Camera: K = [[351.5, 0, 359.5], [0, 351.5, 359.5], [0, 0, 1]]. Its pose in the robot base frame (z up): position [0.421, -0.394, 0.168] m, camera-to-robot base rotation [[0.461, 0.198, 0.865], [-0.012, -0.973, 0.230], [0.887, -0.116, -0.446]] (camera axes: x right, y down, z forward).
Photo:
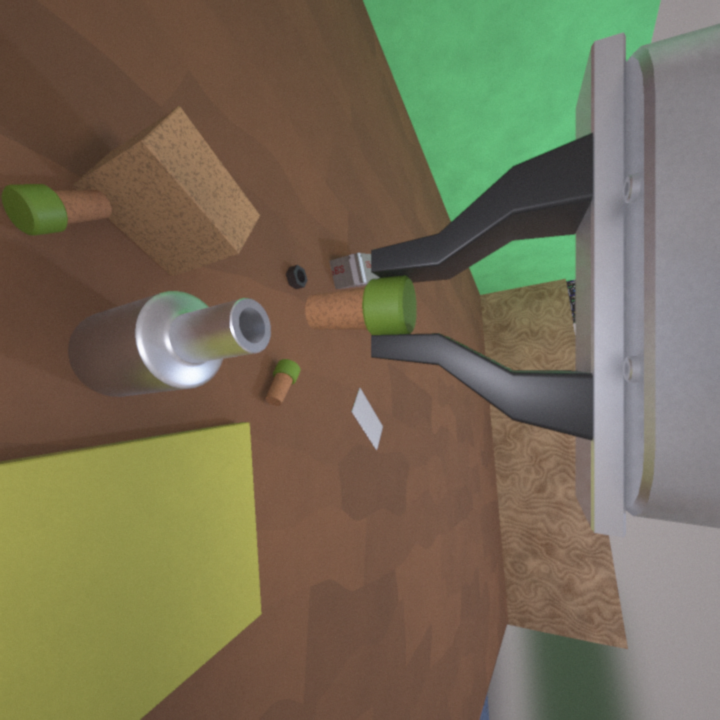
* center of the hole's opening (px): (252, 325)
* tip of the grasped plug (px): (314, 312)
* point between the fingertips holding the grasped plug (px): (382, 308)
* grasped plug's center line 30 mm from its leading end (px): (406, 306)
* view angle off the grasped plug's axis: 60°
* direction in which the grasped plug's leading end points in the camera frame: [-0.92, 0.00, 0.40]
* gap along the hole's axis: 26 mm
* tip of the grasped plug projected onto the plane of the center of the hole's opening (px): (252, 325)
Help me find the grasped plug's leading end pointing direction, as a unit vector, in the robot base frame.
[-0.08, 0.10, -0.99]
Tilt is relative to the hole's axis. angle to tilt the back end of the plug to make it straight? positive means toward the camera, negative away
+2°
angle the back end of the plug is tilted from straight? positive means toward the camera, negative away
-2°
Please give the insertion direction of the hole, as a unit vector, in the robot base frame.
[0.00, 0.00, -1.00]
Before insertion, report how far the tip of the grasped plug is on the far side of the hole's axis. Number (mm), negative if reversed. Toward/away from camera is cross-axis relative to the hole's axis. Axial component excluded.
0
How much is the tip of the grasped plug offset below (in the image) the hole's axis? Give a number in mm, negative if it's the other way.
0
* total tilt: 7°
